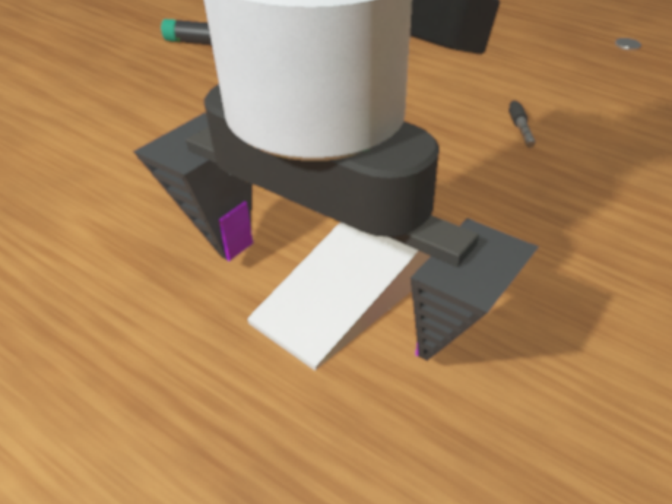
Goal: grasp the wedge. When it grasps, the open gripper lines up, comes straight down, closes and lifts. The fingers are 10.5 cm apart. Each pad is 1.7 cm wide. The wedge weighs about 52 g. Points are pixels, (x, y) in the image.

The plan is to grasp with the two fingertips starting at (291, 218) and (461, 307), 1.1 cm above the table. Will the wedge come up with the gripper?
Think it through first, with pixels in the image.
Way in: clear.
The fingers overlap it by 1.3 cm from their tips.
Width at the pads: 4.3 cm
Once gripped, the pads press on it head-on.
Weight: about 52 g
Center of mass: (361, 270), 0.7 cm horizontally from the middle of where it's gripped
The pads can hold that.
Answer: Yes
